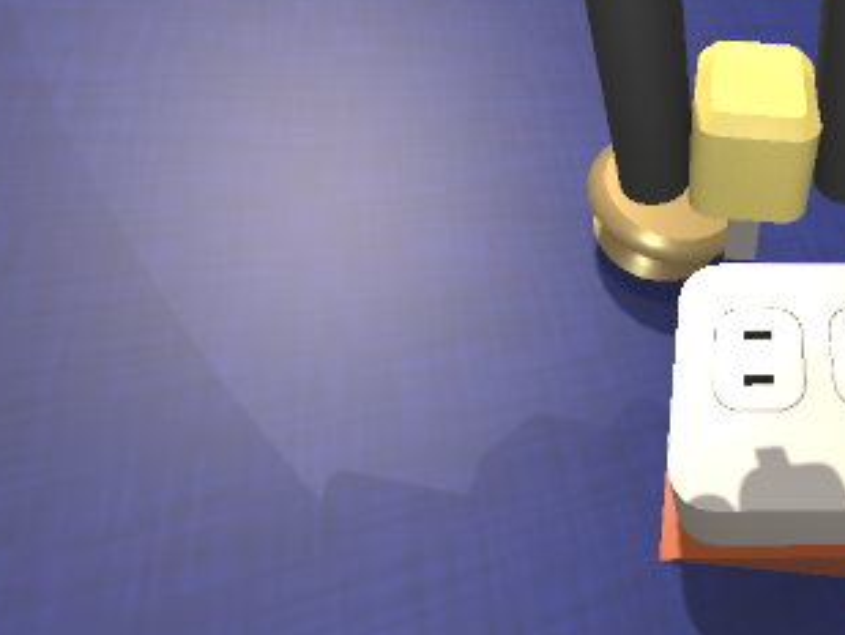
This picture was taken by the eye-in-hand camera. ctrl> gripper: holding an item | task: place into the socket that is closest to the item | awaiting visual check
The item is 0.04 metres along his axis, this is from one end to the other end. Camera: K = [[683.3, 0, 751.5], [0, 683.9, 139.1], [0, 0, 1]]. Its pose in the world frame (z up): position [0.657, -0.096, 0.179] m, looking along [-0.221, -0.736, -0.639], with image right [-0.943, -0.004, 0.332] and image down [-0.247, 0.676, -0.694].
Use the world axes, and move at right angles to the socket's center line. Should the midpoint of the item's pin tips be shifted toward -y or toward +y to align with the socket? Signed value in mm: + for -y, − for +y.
-2.4
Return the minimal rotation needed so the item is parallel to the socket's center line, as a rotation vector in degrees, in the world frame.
[-5, 5, 2]
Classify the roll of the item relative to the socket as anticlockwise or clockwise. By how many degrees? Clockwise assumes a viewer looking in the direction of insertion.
1° clockwise
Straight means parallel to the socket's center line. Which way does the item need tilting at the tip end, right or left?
Right
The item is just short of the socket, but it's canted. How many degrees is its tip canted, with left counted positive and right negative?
+5°
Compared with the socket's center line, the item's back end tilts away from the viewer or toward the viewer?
Away
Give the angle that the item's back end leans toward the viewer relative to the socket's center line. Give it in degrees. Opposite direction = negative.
-5
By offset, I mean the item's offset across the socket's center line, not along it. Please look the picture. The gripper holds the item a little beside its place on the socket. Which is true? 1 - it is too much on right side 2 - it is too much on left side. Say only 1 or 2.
2
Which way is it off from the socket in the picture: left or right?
Left
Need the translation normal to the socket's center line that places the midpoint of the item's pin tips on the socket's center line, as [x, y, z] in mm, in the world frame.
[-4.1, 2.4, 1.4]
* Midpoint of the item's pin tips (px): (739, 235)
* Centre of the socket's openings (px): (758, 356)
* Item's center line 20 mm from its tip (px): (747, 163)
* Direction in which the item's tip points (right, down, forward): [-0.09, 0.79, 0.61]
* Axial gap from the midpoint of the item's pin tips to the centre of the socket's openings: 45.4 mm
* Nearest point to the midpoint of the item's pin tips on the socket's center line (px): (759, 244)
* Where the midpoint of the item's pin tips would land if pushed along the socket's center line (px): (741, 347)
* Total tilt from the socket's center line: 7°
